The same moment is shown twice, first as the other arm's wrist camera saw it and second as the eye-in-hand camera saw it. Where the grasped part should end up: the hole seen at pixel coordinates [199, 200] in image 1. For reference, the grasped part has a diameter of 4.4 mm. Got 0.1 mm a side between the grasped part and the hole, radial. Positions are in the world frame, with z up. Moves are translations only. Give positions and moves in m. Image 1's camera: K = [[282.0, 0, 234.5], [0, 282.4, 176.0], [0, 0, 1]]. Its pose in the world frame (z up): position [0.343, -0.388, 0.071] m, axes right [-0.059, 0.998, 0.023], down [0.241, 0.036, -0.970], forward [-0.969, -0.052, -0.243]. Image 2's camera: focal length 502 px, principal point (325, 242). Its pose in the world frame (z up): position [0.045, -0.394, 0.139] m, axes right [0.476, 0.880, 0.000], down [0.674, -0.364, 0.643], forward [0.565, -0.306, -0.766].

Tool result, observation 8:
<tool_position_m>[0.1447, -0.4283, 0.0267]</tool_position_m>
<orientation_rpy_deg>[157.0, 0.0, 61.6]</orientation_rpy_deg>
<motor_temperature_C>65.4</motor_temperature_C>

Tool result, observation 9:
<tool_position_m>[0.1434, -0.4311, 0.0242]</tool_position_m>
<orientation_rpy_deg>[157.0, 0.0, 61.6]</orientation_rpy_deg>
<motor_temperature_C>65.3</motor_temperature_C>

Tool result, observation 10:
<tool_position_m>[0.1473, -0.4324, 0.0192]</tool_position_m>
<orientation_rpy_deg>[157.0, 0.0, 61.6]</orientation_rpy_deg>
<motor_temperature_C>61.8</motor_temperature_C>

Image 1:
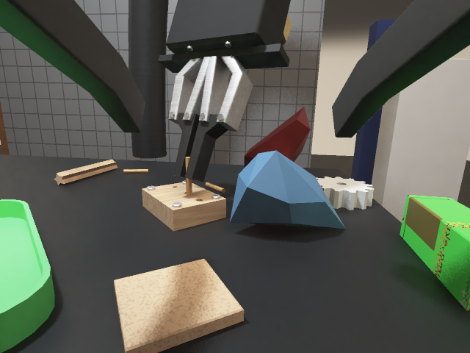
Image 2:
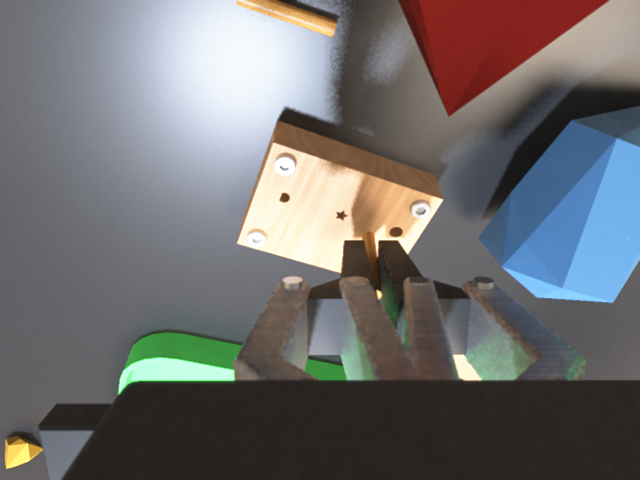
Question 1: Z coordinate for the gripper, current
0.0192 m
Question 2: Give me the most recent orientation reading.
[157.0, 0.0, 61.6]
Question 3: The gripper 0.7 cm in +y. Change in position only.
[0.0000, 0.0070, 0.0000]
